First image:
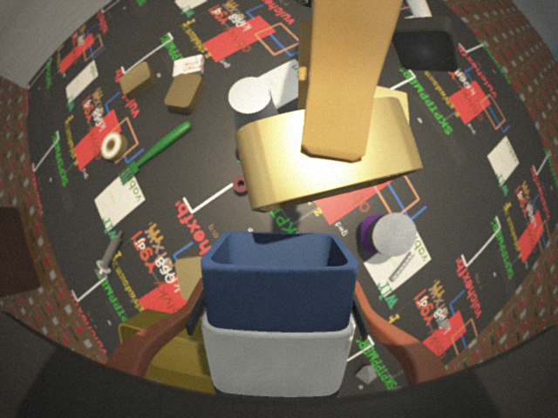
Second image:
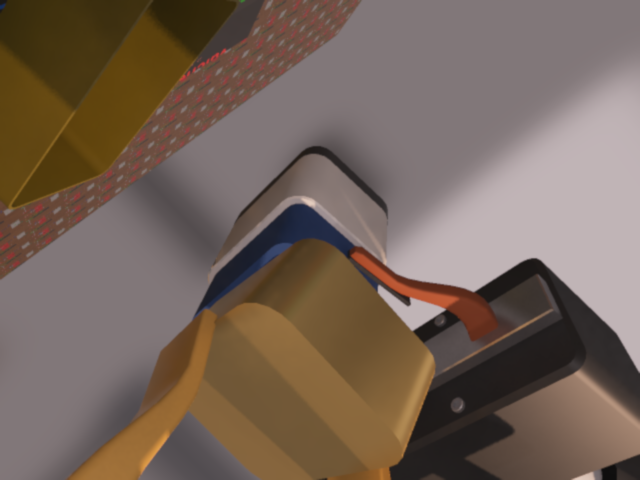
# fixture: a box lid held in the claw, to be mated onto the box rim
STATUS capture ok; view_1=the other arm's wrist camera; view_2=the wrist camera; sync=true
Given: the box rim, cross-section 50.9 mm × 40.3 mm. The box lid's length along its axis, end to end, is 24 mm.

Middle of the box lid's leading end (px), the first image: (334, 193)
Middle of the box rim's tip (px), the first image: (279, 247)
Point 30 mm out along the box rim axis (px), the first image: (281, 164)
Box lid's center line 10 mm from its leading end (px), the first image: (326, 167)
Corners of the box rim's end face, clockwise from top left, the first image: (225, 230), (336, 233), (363, 269), (195, 265)
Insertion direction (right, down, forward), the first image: [-0.02, 0.98, 0.17]
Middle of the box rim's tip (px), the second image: (280, 322)
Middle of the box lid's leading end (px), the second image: (311, 338)
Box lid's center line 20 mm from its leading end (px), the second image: (272, 396)
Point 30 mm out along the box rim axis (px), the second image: (258, 399)
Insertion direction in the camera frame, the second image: [0.13, -0.53, 0.84]
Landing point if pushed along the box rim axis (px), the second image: (321, 290)
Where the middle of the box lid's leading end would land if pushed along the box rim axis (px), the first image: (330, 247)

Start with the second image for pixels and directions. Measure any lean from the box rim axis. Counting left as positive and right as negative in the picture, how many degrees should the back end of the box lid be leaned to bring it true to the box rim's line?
-18°

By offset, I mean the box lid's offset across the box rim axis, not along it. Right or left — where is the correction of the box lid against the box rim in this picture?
Left

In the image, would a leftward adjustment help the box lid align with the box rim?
Yes

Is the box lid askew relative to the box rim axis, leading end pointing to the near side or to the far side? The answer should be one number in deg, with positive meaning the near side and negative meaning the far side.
7

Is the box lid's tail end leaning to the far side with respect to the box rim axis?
Yes

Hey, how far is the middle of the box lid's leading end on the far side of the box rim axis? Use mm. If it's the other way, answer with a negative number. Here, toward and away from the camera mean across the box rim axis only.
-16

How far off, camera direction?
16 mm too close to the camera.

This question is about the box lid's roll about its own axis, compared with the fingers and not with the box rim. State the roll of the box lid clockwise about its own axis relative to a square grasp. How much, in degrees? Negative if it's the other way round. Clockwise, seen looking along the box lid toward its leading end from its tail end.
-3

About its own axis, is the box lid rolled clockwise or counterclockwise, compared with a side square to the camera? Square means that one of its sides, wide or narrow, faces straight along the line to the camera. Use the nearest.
Clockwise

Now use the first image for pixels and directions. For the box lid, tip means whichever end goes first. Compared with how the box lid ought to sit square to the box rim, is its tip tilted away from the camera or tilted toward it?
Toward it

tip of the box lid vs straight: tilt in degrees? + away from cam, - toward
-11°

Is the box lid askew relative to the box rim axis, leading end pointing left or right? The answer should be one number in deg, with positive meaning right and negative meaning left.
16
